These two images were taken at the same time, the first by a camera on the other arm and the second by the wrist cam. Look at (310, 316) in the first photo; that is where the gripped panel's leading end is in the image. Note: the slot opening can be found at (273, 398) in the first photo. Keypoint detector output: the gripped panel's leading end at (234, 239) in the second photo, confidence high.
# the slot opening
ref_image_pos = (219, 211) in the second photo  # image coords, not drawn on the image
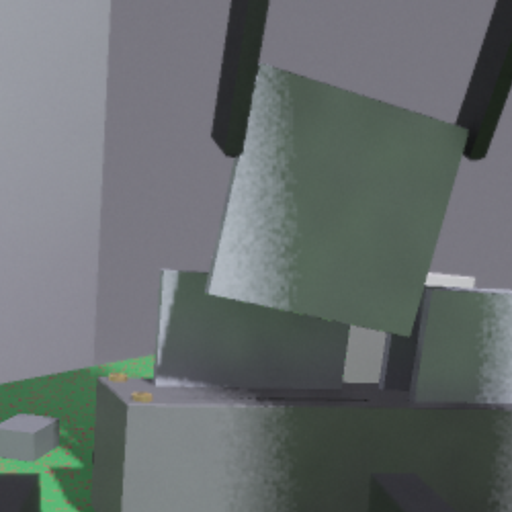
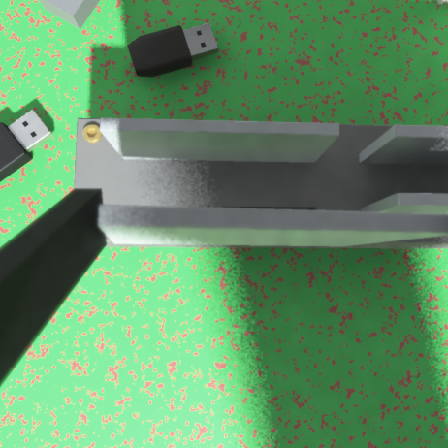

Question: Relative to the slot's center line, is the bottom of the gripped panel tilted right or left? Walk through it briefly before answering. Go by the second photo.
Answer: Bottom at (234, 239)
50 mm back along its center line: (285, 223)
If it were straight, that would be at (244, 222)
The difference has a component of 40.6 px right
At about 5.58 px/mm, that's 40.6 / 5.58 = 7.3 mm
Its tail end leans asin(7.3 / 50) = 8° that way, so its bottom points left
So: left

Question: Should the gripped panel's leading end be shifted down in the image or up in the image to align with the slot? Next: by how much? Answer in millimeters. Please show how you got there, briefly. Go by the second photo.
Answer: Bottom at (234, 239), slot at (219, 211)
Gap along the axis ≈ 25.6 mm
Pushed straight in, it lands at (231, 244)
Its miss has a component of 32.2 px down in the image
Scale that way ≈ 3.08 px/mm
Offset = 32.2 / 3.08 = 10.5 mm
So: up, 10.5 mm

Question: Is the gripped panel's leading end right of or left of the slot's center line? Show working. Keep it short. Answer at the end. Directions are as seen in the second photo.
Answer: Bottom at (234, 239), slot at (219, 211)
Gap along the axis ≈ 25.6 mm
Pushed straight in, it lands at (231, 244)
Its miss has a component of 11.7 px right
Scale that way ≈ 3.09 px/mm
Offset = 11.7 / 3.09 = 3.8 mm
So: right

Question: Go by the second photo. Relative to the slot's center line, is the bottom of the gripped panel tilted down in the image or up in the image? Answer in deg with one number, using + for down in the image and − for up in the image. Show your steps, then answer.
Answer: Bottom at (234, 239)
50 mm back along its center line: (285, 223)
If it were straight, that would be at (244, 222)
The difference has a component of 0.9 px down in the image
At about 5.59 px/mm, that's 0.9 / 5.59 = 0.2 mm
Its tail end leans asin(0.2 / 50) = 0° that way
So: 0
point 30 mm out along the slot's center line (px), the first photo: (284, 295)
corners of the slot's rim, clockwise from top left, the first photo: (169, 396), (365, 399), (371, 401), (172, 398)
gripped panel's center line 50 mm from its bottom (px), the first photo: (359, 127)
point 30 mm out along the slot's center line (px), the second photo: (220, 199)
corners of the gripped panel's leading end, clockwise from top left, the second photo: (114, 231), (342, 235), (342, 246), (114, 243)
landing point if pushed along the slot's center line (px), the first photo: (299, 406)

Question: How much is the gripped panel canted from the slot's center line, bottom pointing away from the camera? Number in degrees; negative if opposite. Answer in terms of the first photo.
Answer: -3
